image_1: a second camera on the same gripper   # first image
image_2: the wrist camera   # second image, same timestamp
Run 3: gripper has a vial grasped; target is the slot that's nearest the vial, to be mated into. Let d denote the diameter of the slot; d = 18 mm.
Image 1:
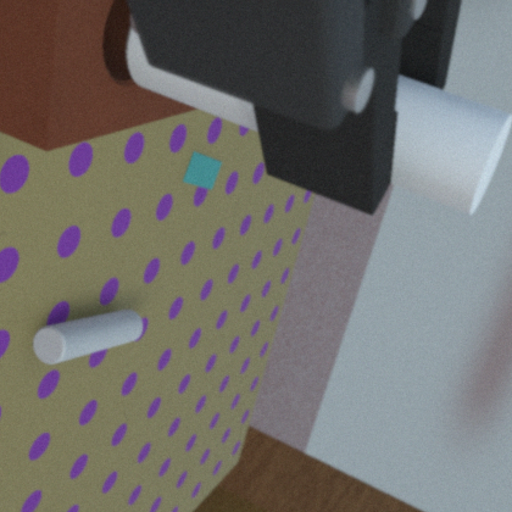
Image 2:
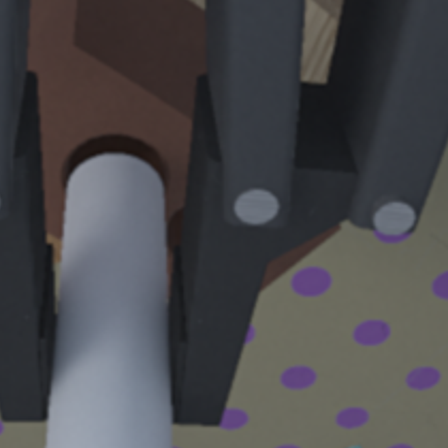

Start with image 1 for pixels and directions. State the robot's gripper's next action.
It's lined up and straight, so push it straight in.
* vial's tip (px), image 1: (151, 39)
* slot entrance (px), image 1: (137, 33)
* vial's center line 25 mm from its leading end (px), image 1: (271, 84)
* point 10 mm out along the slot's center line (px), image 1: (183, 50)
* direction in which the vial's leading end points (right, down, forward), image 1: [-0.89, -0.39, 0.24]
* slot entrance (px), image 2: (115, 177)
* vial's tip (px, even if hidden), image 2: (115, 189)
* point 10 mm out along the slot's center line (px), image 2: (115, 211)
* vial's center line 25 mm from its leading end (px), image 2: (113, 282)
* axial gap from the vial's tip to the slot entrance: 3.0 mm
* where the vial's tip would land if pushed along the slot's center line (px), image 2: (115, 179)
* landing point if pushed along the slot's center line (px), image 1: (137, 34)
